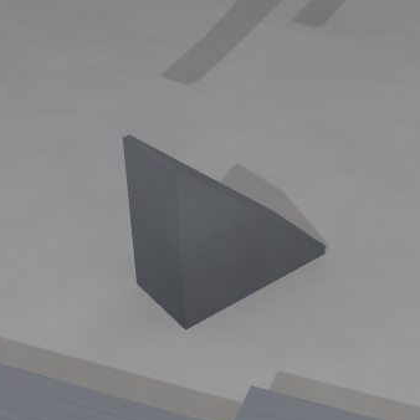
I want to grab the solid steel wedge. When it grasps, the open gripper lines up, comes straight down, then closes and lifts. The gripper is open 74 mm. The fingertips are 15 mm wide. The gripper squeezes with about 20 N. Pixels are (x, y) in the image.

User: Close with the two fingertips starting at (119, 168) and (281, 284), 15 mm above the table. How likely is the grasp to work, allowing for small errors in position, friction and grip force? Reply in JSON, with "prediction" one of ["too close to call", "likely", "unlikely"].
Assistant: {"prediction": "likely"}
